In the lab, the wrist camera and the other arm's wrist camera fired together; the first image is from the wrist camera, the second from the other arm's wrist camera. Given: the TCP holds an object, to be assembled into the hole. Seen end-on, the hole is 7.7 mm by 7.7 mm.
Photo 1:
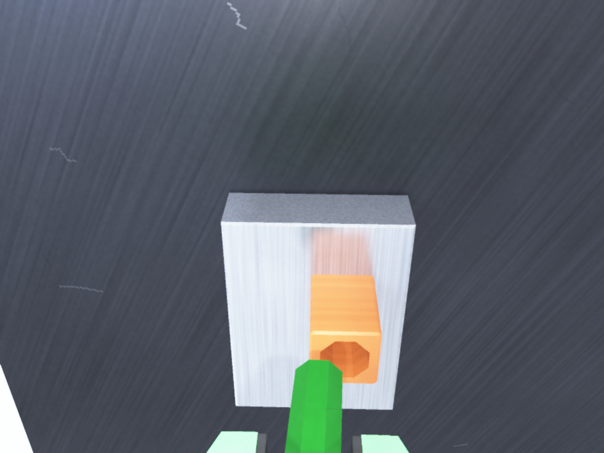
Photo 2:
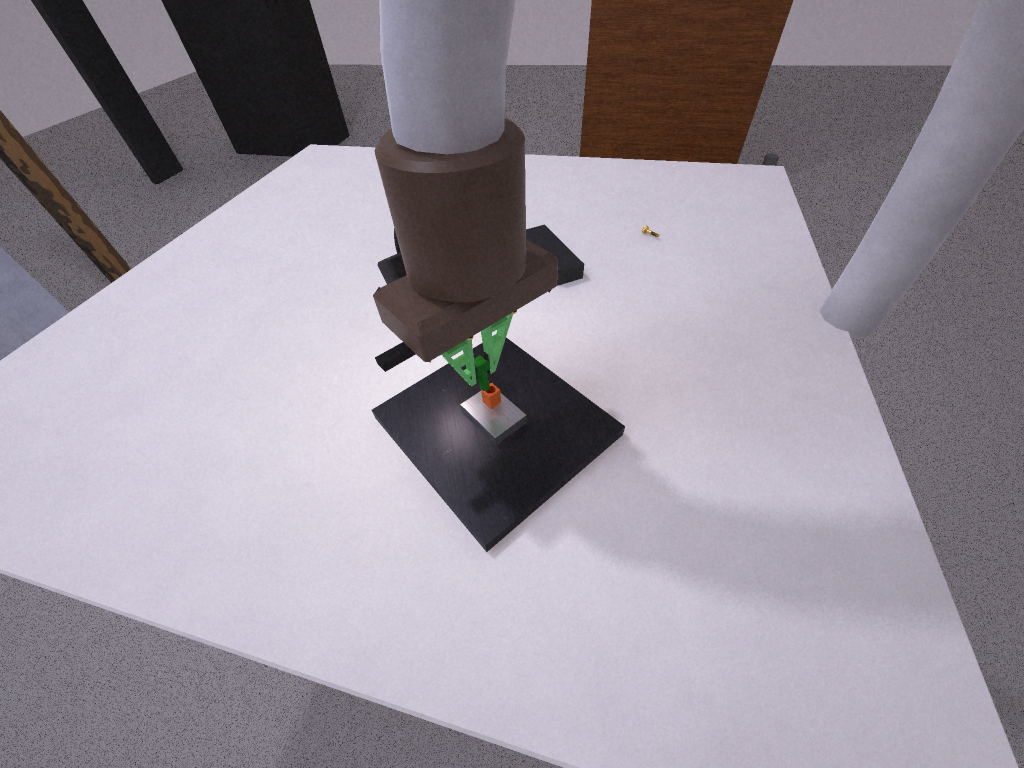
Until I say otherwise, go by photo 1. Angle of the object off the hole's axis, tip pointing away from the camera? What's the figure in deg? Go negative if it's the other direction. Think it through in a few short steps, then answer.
If it were straight, the object would be seen about 46° from end-on
It's seen about 43° from end-on
Its back end leans 46 - 43 = 3° closer to the camera, so its tip points farther from the camera
Answer: 3
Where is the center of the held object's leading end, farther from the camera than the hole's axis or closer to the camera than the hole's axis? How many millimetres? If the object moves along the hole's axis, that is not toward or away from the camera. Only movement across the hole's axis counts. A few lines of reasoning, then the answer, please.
Photo 1: tip at [318, 378], hole at [344, 359]
Photo 2: tip at [485, 387], hole at [490, 389]
Let g be the gap along the axis, d the offset away from photo 1's camera, and s the offset to the right in photo 1
s ≈ -4.0 mm
In photo 1 it looks 2.5 mm out along the axis: 0.7 g + 0.71 d + 0.02 s = 2.5
In photo 2 it looks 2.2 mm out along the axis: 0.66 g - 0.6 d + 0.46 s = 2.2
Solving: g = 5.0 mm, d = -1.3 mm
Answer: Closer, 1.3 mm
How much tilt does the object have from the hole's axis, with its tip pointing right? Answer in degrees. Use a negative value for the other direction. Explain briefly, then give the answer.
Tip at [318, 378]
10 mm back along its center line: [314, 430]
If it were straight, that would be at [318, 434]
The difference has a component of 3.7 px left
At about 7.54 px/mm, that's 3.7 / 7.54 = 0.5 mm
Its back end leans asin(0.5 / 10) = 3° that way, so its tip points right
Answer: 3
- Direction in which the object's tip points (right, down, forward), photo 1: [0.08, -0.47, 0.88]
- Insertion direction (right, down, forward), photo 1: [0.03, -0.53, 0.85]
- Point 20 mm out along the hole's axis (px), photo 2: [488, 371]
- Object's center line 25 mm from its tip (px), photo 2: [479, 364]
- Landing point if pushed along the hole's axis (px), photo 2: [485, 391]
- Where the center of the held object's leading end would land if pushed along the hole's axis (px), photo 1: [318, 354]
